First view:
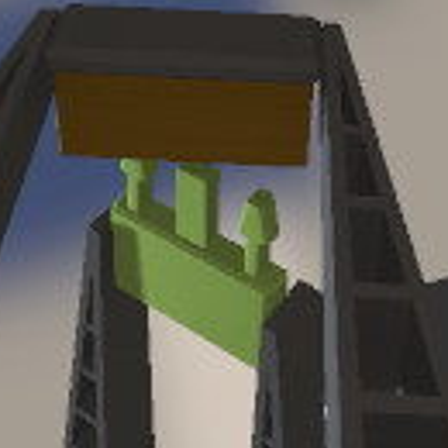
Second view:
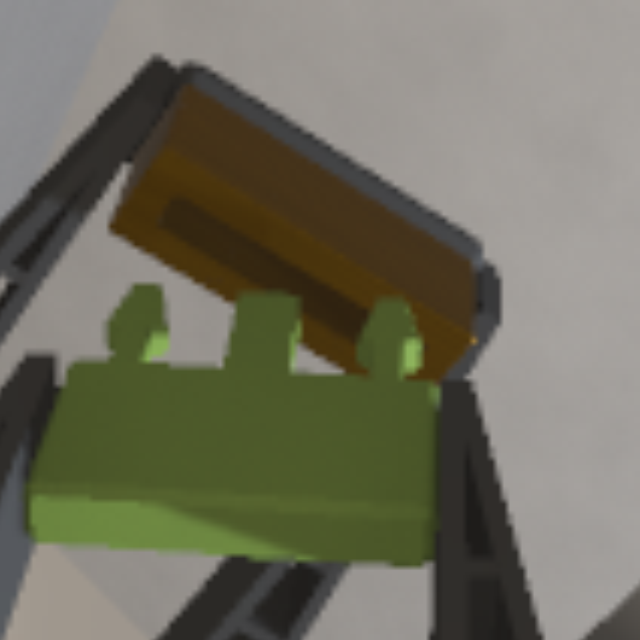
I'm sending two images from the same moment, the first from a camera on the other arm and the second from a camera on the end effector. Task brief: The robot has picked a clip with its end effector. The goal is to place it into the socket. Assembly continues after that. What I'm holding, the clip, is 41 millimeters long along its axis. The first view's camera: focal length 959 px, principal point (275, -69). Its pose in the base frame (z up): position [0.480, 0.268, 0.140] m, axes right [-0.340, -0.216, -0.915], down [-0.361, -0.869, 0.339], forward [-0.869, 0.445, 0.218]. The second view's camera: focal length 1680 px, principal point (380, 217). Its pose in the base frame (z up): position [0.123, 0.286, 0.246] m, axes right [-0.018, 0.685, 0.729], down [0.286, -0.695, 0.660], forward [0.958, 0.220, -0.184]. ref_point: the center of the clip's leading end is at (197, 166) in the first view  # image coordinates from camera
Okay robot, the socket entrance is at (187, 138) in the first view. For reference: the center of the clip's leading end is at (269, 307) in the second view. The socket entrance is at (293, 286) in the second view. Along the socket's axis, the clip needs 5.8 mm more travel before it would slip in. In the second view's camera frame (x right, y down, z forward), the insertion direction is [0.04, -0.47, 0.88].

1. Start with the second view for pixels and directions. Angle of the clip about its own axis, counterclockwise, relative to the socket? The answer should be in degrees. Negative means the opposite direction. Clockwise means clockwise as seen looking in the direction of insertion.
32
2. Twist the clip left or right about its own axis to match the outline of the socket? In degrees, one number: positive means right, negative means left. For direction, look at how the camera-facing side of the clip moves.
32
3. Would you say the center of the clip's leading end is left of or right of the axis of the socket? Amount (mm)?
Left, 2.3 mm
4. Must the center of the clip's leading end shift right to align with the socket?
Yes
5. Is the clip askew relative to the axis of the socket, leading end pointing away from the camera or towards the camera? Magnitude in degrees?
0°
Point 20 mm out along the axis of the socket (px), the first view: (186, 218)
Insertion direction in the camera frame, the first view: [0.05, -0.88, -0.47]
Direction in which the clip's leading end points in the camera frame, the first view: [0.05, -0.88, -0.47]
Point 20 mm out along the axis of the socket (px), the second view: (277, 378)
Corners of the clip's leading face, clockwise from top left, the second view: (132, 282), (407, 299), (405, 332), (133, 315)
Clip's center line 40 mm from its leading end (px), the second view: (229, 524)
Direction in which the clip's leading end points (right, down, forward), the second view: [0.04, -0.47, 0.88]
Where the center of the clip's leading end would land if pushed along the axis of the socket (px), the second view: (274, 282)
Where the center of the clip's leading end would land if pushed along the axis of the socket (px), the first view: (197, 142)
